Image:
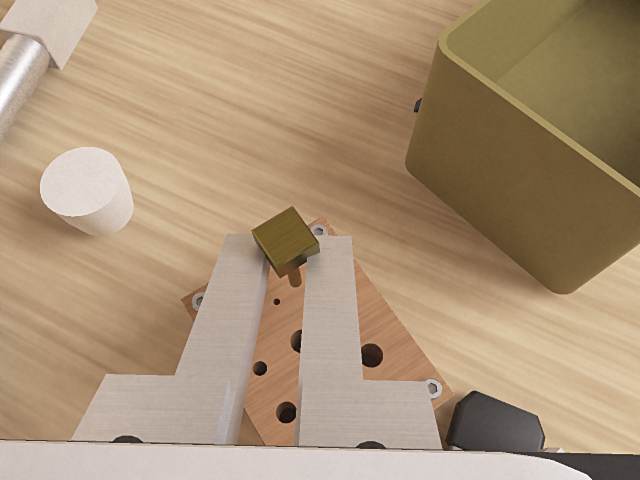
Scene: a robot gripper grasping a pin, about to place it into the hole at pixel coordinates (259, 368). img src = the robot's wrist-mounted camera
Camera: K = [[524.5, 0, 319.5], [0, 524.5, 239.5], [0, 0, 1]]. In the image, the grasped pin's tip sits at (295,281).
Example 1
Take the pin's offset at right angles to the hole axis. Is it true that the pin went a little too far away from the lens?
Yes
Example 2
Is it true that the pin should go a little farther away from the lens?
No
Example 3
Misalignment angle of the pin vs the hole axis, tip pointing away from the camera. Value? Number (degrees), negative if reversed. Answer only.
1
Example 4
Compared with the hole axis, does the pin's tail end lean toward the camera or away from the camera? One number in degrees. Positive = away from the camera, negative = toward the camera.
-1
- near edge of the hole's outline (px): (261,375)
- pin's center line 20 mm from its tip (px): (290,259)
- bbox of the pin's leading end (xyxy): [289, 275, 301, 287]
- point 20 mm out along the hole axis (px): (252,355)
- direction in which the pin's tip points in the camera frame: [0.03, 0.39, 0.92]
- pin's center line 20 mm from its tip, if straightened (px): (293,258)
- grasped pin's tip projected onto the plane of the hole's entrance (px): (296,290)
